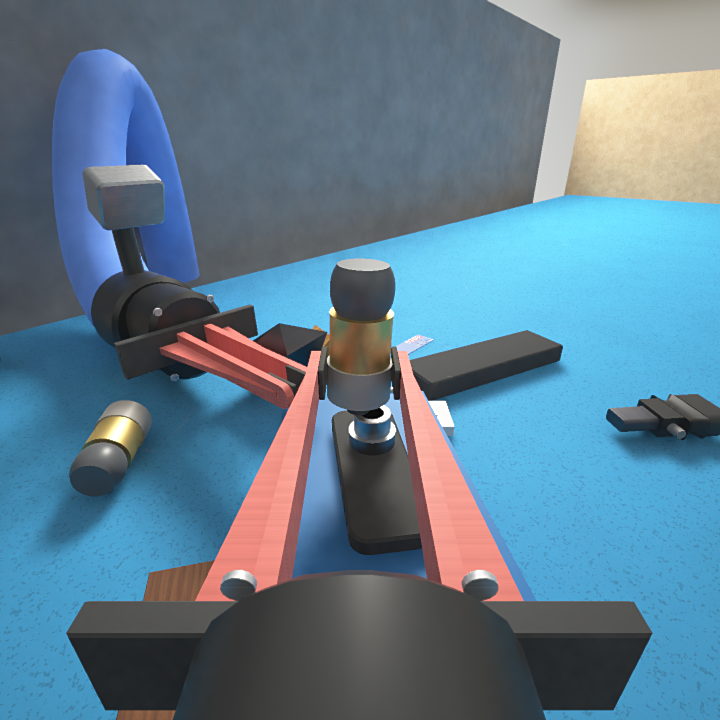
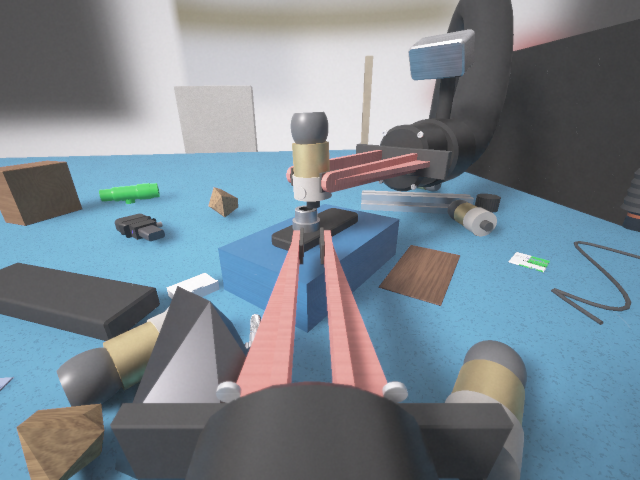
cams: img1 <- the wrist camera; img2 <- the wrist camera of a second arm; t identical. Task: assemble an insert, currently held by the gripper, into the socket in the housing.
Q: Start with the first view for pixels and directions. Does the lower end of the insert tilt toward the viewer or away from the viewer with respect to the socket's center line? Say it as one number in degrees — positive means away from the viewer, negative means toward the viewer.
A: -0.9
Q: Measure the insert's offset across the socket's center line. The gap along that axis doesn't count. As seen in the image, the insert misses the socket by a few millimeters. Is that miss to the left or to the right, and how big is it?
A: To the left, 6.0 mm
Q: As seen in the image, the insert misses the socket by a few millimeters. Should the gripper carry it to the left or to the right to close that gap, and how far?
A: To the right, 6.0 mm
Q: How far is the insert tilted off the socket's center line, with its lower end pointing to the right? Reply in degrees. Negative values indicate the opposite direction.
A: -1.9
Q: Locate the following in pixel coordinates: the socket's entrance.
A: [372, 412]
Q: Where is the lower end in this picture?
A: [357, 409]
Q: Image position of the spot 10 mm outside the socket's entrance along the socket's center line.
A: [372, 391]
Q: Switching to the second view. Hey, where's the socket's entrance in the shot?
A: [306, 208]
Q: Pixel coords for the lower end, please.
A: [313, 206]
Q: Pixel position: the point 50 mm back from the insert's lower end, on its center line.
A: [309, 128]
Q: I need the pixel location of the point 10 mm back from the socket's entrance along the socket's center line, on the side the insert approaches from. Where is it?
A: [305, 194]
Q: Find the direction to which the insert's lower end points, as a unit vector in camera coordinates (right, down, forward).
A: [0.05, 0.92, 0.39]
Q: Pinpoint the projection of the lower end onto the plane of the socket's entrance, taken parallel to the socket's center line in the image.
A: [313, 209]
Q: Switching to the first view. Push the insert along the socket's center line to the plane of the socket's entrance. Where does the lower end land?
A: [357, 414]
